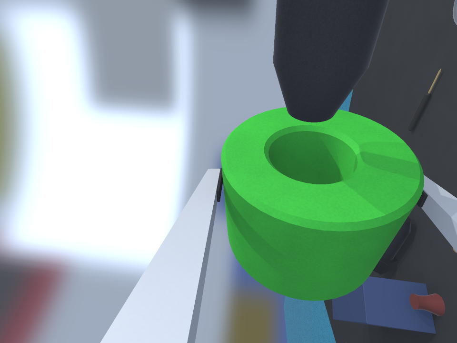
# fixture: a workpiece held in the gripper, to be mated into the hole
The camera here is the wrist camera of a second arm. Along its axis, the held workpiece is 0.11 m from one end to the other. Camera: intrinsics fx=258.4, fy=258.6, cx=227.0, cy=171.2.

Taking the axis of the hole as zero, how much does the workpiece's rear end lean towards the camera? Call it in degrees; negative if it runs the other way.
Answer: 0
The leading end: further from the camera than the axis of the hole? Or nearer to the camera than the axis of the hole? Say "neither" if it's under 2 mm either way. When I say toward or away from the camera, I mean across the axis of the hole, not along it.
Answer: Further
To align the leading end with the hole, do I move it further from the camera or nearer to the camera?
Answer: Nearer
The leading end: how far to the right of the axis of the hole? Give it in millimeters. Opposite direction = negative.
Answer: -3.6
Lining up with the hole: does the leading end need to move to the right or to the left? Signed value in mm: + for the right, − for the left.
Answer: 3.6
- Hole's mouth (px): [312, 150]
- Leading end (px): [310, 110]
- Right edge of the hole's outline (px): [359, 157]
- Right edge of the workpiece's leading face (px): [334, 113]
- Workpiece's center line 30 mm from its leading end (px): [325, 24]
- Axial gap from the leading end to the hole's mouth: 15.8 mm
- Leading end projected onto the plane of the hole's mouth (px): [304, 143]
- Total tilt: 0°
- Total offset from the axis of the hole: 5.8 mm
